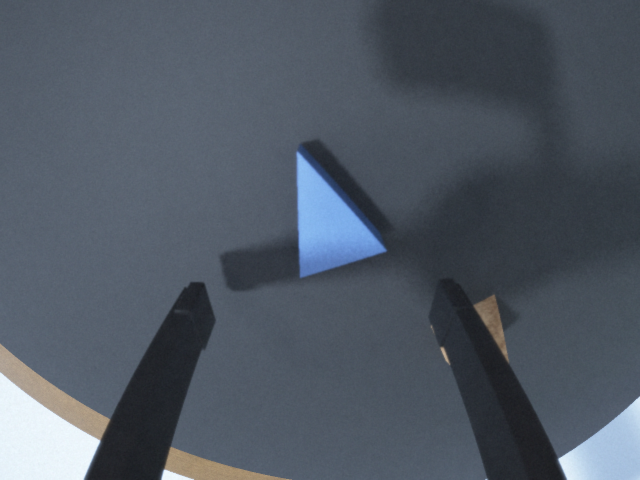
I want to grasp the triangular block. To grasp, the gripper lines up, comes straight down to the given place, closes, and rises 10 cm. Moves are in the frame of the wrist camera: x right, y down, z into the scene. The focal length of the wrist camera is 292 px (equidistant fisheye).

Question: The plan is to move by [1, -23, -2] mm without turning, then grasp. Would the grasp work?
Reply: Yes.
